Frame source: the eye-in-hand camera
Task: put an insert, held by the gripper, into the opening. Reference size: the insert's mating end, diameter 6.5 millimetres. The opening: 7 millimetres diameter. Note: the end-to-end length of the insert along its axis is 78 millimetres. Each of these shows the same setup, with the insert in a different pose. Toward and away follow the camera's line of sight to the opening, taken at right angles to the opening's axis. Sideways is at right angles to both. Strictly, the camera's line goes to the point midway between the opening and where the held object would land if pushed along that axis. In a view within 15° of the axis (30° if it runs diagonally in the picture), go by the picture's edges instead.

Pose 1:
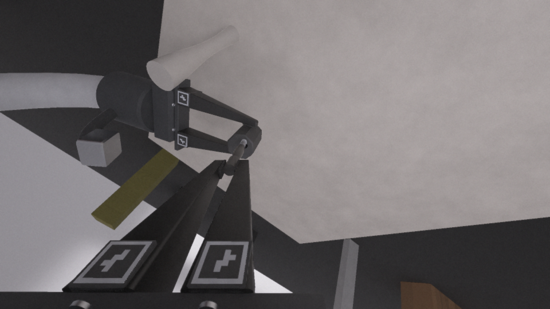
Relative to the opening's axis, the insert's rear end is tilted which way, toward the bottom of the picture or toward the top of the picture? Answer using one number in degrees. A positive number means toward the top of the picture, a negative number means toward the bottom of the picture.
+6
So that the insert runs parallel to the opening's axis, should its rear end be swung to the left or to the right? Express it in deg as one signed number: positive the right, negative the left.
-8
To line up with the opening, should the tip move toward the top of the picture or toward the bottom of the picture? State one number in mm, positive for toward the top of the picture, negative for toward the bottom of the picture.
-5
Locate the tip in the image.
(244, 141)
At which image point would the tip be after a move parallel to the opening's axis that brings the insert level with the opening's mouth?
(244, 141)
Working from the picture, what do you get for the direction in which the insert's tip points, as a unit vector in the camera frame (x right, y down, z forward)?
[0.00, -0.35, 0.94]

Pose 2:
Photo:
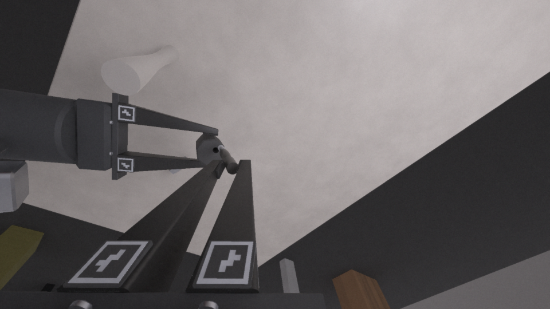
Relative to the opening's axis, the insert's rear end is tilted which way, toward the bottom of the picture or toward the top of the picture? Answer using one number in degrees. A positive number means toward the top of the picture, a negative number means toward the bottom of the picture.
0
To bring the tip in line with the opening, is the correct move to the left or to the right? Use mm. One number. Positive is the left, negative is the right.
+5
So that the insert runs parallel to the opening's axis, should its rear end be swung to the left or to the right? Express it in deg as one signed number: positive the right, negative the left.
0
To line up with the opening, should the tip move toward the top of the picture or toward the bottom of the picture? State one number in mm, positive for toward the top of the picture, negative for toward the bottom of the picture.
-4
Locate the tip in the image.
(220, 147)
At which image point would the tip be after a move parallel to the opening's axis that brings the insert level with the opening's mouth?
(220, 146)
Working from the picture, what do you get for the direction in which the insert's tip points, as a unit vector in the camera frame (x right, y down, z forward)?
[-0.36, -0.25, 0.90]

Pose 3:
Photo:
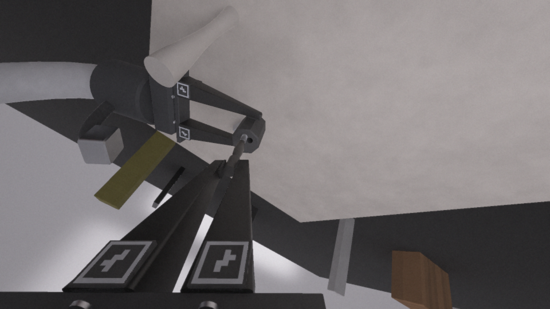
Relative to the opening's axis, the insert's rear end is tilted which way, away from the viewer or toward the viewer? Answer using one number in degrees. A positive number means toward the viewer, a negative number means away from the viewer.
+10
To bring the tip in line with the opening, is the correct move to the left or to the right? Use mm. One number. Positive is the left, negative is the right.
-7
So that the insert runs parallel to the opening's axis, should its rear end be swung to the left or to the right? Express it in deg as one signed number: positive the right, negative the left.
-2
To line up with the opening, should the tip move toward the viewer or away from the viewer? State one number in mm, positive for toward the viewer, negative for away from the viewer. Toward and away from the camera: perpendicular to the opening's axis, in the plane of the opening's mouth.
-2
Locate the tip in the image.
(244, 136)
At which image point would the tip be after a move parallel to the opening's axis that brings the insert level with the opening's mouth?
(244, 136)
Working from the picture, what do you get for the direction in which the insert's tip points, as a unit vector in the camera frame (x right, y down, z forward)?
[0.01, -0.43, 0.90]

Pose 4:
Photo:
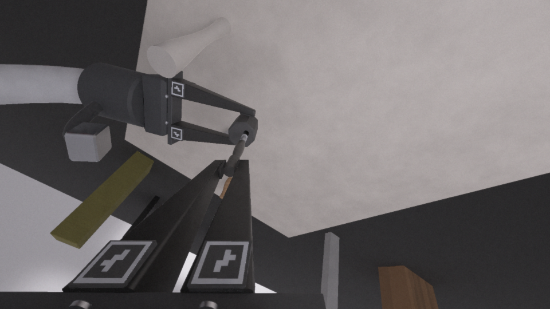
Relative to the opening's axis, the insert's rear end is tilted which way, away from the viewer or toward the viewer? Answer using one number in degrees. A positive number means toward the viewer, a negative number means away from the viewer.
0
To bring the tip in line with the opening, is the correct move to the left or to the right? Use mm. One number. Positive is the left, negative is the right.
0
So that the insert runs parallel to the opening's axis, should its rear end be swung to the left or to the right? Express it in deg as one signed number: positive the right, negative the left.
0
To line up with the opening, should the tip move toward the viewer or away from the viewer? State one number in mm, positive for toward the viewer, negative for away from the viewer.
0
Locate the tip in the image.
(244, 136)
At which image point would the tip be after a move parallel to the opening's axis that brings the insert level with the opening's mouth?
(246, 133)
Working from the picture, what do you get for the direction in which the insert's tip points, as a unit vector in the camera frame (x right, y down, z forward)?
[0.01, -0.43, 0.90]

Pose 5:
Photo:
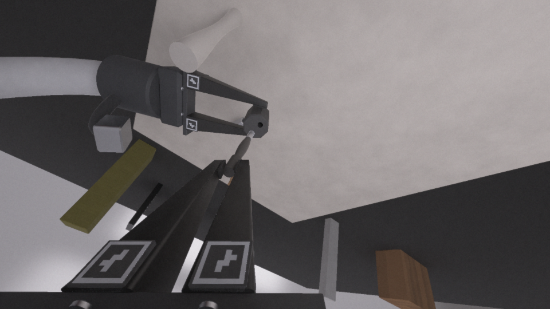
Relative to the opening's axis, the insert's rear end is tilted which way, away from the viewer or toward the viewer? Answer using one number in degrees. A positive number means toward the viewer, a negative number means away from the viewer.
-2
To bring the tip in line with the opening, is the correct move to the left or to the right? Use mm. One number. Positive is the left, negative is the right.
-7
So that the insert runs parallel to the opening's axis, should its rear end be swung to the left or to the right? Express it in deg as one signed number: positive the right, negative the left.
+6
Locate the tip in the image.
(251, 133)
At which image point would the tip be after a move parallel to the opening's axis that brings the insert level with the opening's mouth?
(254, 124)
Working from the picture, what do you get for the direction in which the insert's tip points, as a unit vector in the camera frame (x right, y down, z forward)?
[0.12, -0.49, 0.86]

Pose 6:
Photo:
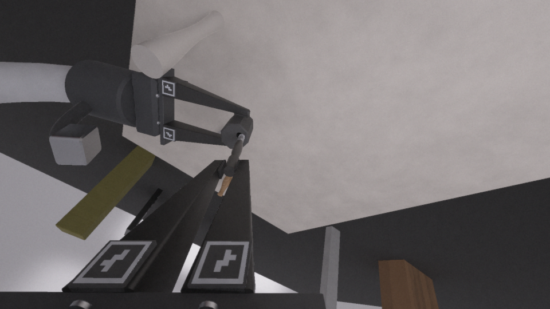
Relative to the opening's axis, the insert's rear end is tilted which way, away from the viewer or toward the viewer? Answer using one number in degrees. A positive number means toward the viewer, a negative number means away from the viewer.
+3
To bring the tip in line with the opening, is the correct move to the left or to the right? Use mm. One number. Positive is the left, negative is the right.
+3
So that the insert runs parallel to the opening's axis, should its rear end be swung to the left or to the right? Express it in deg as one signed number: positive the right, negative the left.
-2
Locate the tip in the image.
(241, 136)
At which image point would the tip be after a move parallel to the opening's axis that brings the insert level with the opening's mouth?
(242, 135)
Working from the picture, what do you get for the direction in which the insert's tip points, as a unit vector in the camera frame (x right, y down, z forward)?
[-0.03, -0.43, 0.90]

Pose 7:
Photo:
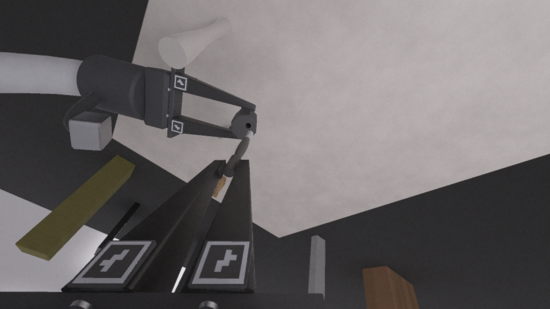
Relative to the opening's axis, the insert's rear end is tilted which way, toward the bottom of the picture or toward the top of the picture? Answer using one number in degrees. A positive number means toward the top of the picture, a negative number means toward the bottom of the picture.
-5
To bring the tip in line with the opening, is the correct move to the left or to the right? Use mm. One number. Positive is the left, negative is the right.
+4
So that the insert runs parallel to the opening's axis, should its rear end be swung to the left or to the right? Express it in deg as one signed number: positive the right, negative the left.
+9
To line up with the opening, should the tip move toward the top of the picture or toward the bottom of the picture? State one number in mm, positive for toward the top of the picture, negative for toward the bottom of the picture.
+1
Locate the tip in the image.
(250, 133)
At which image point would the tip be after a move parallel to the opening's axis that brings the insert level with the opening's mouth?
(251, 126)
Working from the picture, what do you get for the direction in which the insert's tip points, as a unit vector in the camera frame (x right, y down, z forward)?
[0.10, -0.48, 0.87]

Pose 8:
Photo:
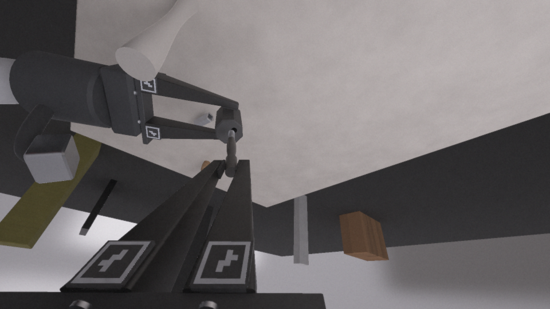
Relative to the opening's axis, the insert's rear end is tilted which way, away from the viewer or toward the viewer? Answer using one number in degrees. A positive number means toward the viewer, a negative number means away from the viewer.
+6
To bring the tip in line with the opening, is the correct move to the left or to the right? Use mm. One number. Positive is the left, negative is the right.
-3
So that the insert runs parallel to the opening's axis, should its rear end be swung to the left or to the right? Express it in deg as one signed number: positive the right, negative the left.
+1
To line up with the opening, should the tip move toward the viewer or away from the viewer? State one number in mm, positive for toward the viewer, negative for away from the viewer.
-2
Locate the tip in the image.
(231, 132)
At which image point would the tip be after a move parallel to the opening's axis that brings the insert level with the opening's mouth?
(231, 128)
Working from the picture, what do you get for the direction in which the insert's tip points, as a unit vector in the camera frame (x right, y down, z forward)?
[-0.18, -0.49, 0.85]
